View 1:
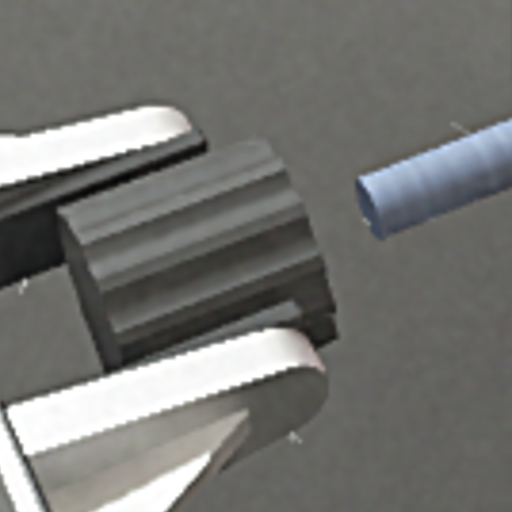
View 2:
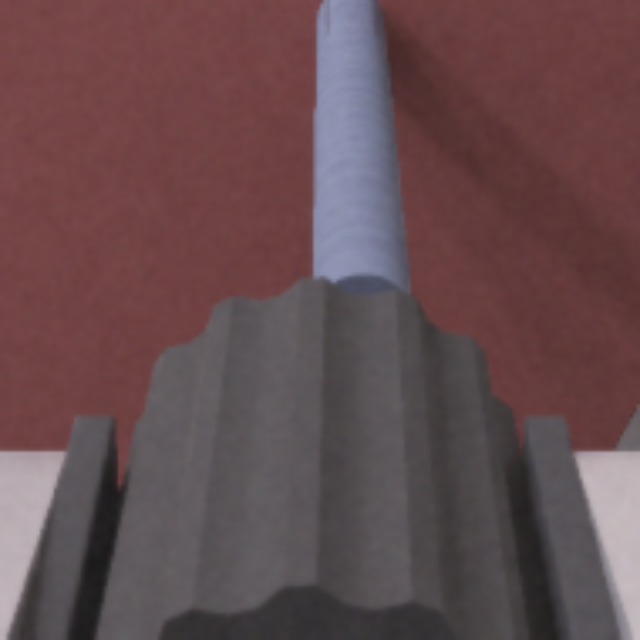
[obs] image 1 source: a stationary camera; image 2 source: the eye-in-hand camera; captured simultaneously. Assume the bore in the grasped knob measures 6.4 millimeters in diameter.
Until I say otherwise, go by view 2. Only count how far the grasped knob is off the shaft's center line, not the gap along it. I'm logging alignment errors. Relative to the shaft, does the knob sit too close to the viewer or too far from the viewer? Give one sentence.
It sits too far from the viewer.
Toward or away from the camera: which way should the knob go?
Toward the camera
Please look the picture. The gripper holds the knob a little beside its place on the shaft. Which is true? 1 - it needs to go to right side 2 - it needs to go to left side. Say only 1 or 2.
1
